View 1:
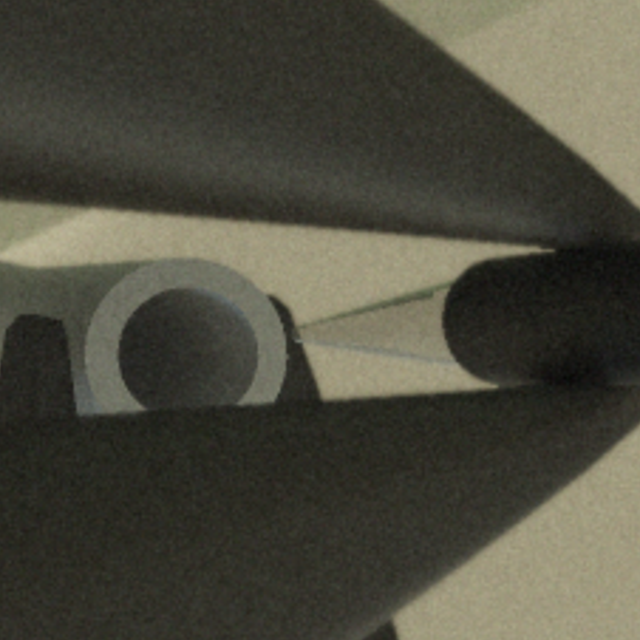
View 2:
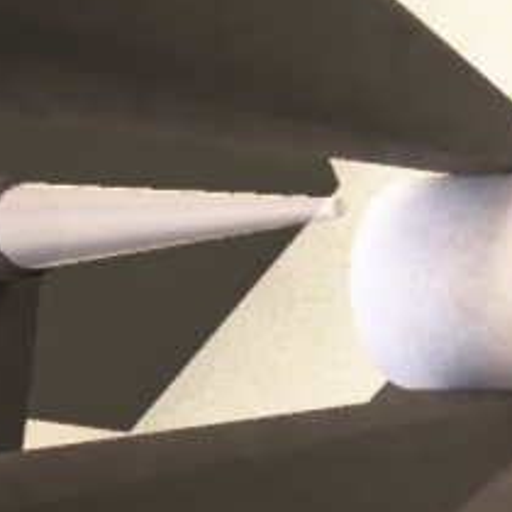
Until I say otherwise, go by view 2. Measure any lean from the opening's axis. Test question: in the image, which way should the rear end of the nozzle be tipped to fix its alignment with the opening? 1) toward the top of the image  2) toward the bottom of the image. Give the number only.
1
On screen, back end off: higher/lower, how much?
Lower, 1.8°
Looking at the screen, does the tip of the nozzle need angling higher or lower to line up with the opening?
Lower
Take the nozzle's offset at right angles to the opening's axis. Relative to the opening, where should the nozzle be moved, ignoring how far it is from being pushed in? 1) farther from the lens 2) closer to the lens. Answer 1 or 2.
2
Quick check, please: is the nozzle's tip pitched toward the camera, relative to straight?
Yes
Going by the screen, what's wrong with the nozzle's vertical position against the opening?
It's high
